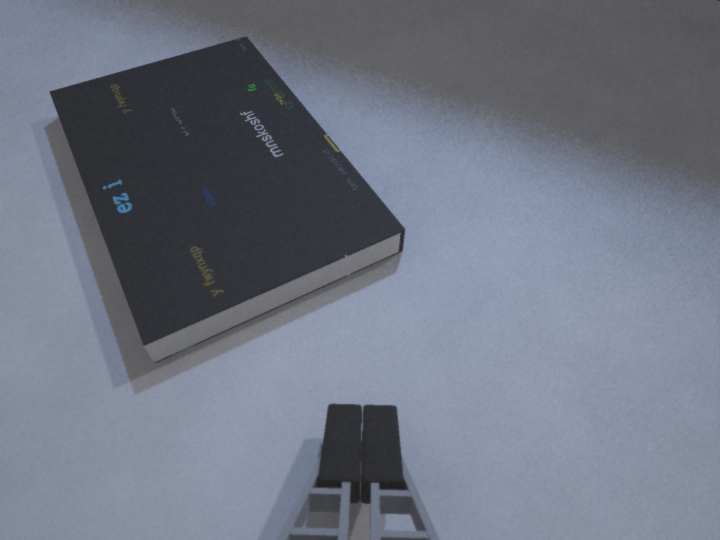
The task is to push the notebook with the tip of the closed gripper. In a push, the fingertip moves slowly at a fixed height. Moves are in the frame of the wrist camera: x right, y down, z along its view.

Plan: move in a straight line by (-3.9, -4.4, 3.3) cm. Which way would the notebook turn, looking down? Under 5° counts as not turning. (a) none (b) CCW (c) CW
a

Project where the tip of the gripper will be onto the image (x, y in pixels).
(253, 265)

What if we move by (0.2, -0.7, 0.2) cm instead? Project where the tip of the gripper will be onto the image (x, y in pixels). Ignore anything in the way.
(368, 390)
